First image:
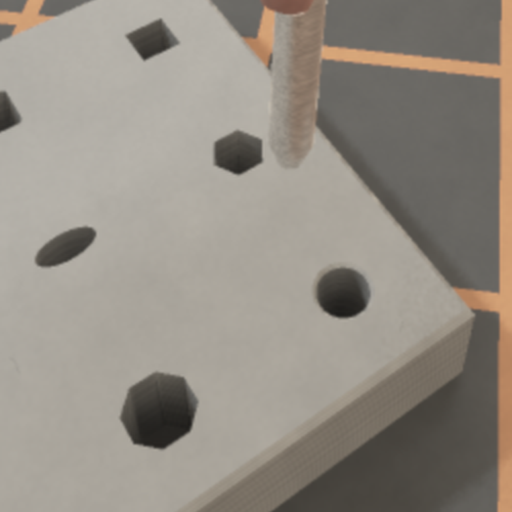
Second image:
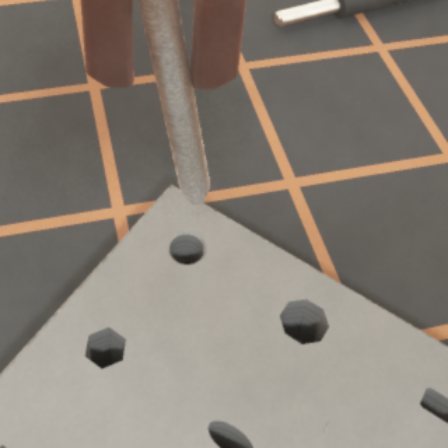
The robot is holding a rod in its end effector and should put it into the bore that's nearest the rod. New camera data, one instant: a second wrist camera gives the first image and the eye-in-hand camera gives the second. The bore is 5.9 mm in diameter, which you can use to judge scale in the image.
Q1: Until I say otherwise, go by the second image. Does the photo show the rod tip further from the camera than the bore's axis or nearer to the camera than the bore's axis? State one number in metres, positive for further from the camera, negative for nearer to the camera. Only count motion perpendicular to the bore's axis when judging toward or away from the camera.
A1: -0.006

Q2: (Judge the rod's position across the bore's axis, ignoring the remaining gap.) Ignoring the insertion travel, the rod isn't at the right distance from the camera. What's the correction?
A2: Move it farther from the camera.

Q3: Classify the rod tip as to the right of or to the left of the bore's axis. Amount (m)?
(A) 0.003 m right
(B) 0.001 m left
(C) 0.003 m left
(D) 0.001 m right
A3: D

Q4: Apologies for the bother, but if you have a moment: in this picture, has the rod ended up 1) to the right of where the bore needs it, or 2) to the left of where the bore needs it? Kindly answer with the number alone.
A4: 1

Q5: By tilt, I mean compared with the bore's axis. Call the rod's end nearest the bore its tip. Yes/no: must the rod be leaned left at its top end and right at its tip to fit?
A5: no

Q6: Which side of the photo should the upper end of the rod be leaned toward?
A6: The right.
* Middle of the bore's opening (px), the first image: (343, 290)
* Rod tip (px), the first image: (289, 159)
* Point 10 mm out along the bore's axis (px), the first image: (346, 240)
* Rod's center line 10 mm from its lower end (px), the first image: (295, 80)
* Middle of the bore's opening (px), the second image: (186, 247)
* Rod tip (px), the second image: (197, 197)
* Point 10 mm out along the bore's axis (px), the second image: (189, 212)
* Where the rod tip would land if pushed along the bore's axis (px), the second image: (190, 279)
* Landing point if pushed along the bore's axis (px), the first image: (290, 278)
